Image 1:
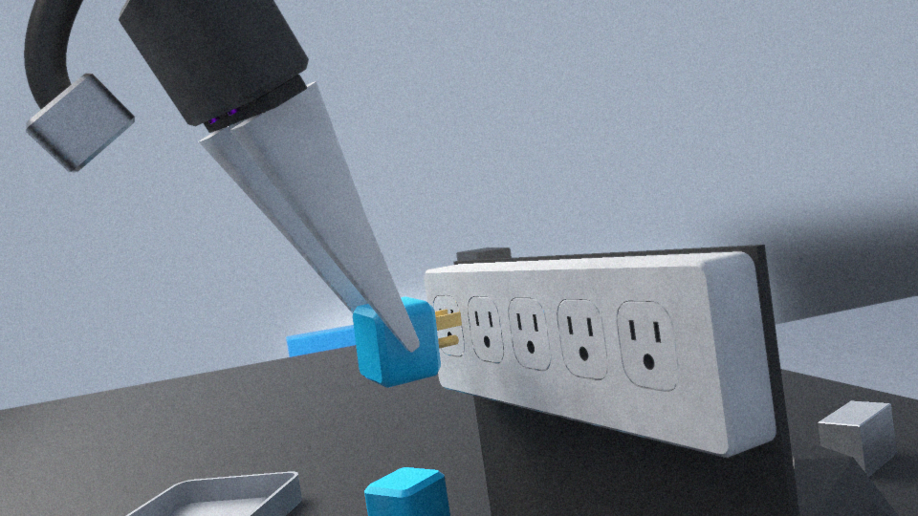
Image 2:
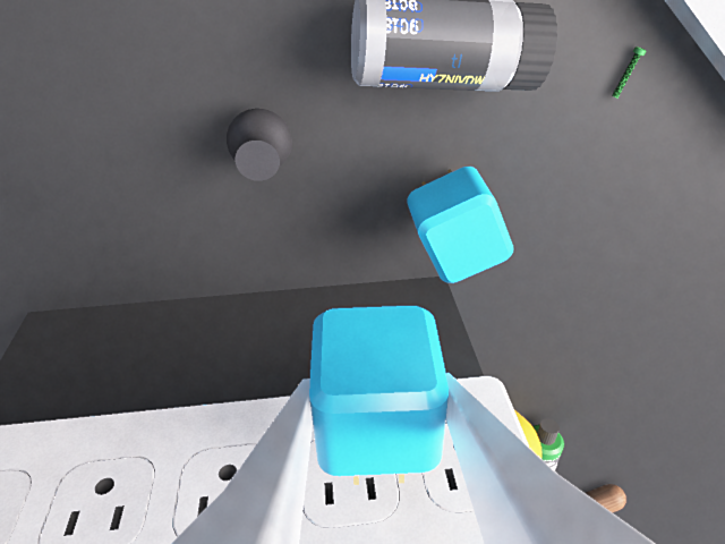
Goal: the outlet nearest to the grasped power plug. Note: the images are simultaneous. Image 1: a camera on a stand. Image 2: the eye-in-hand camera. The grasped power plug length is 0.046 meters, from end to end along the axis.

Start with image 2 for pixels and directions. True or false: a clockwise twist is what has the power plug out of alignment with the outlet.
True

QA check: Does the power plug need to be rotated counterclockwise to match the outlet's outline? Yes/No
Yes

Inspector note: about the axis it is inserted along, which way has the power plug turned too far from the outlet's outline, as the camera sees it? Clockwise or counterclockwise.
clockwise

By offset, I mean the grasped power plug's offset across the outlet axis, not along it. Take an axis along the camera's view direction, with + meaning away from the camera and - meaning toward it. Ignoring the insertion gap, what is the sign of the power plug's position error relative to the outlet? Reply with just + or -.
-

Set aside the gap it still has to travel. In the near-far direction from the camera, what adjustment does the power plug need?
Move it farther from the camera.

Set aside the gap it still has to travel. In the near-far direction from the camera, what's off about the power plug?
It's too near the camera.

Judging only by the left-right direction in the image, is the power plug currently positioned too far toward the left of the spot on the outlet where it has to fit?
No

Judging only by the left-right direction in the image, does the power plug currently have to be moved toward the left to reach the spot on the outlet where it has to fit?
Yes
